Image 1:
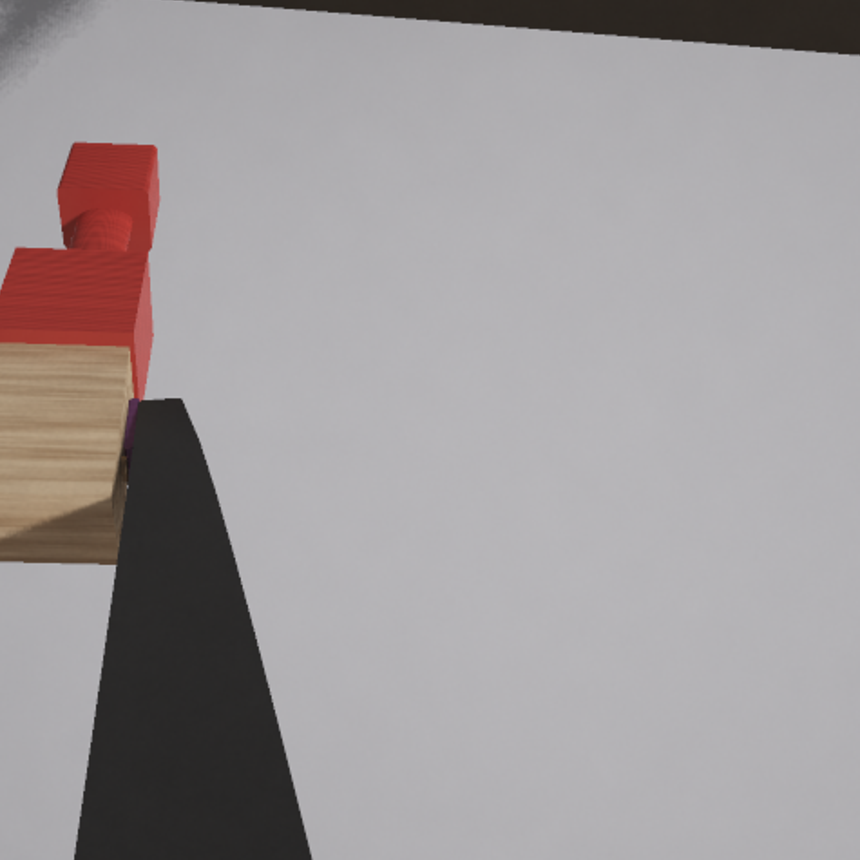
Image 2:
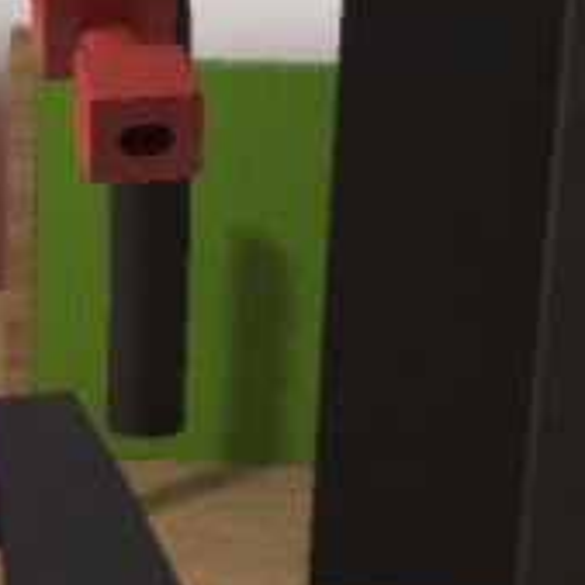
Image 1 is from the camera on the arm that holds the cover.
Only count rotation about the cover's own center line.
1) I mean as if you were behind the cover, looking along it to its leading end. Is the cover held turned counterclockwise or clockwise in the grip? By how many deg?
Clockwise, 3.8°
